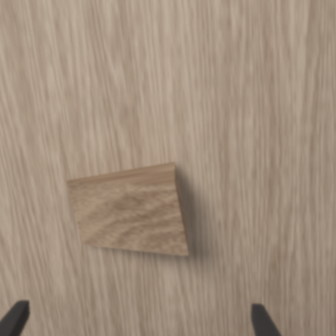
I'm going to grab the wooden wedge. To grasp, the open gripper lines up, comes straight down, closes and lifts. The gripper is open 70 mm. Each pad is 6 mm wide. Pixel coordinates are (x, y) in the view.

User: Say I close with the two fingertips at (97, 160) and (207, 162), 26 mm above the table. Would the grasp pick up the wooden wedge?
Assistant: No.
